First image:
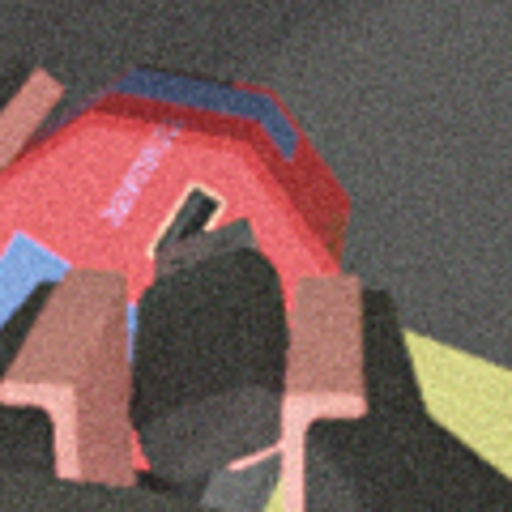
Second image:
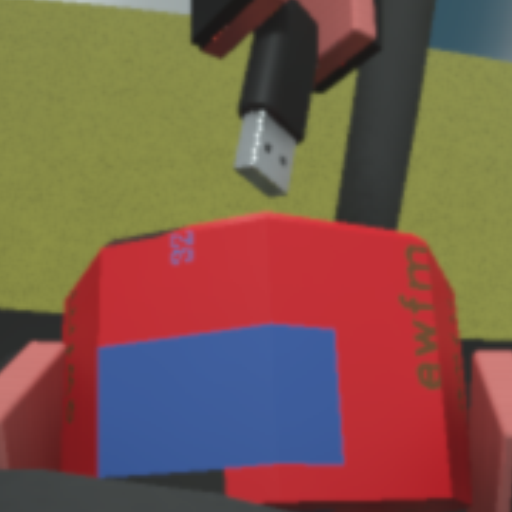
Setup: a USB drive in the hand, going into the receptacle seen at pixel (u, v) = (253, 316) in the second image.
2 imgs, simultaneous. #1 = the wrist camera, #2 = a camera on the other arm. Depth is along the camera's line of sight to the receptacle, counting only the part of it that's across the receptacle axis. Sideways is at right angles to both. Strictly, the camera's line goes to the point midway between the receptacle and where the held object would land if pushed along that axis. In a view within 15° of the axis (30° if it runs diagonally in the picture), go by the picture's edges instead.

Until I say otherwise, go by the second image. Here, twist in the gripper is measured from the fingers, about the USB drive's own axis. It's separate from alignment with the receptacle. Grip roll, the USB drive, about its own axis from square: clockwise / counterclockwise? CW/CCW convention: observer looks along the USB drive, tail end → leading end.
counterclockwise

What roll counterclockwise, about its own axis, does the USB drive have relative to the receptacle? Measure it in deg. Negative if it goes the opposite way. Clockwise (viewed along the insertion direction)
-35.2

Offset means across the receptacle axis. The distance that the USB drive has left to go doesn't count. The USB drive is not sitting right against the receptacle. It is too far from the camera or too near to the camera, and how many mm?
Too far from the camera, by 11 mm.

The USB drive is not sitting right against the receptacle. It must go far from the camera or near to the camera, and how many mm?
Near to the camera, by 11 mm.
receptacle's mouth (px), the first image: (186, 228)
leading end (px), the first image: (207, 248)
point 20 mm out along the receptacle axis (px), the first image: (159, 279)
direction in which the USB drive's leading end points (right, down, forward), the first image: [-0.11, -0.31, 0.94]
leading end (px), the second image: (260, 183)
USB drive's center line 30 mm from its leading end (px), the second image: (285, 51)
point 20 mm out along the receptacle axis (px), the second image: (250, 203)
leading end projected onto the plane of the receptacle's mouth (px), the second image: (266, 334)
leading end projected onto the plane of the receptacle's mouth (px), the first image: (240, 176)

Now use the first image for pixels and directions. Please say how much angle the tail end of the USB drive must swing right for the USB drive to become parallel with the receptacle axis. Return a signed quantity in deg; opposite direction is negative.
-10.8

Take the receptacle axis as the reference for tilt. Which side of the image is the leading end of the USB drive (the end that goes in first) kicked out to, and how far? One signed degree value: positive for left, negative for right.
10.8°
